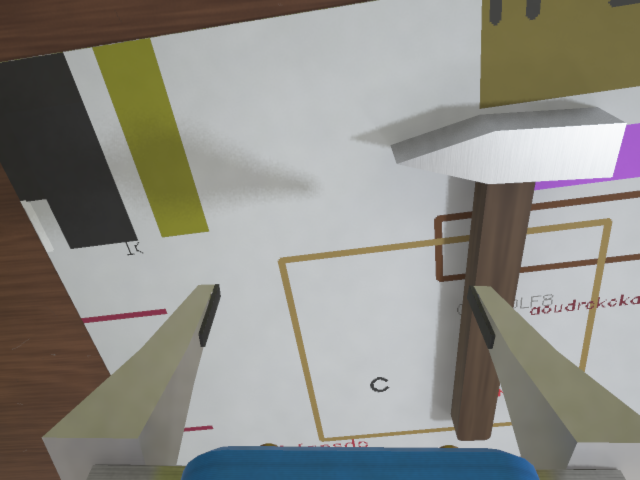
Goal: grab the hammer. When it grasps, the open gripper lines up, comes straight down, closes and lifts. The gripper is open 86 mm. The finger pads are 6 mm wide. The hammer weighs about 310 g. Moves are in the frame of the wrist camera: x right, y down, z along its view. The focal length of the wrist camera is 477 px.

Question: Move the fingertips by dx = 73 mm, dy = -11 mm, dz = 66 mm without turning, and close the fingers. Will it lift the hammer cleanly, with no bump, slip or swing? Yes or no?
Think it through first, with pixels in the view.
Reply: Open fingertips: (398, 253) and (575, 254)
Their height above the table: 8 mm
Way in: clear.
The fingers overlap it by 9 mm from their tips.
Width at the pads: 20 mm
Once gripped, the pads press on it head-on.
Weight: about 310 g
Center of mass: (514, 171), 45 mm horizontally from the middle of where it's gripped
The pads can hold that.
Answer: Yes

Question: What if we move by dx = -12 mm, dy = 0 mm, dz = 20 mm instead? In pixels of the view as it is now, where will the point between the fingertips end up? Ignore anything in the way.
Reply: (310, 285)

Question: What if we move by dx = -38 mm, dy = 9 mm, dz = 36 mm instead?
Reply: (250, 301)

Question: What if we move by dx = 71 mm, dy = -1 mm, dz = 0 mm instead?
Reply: (547, 287)
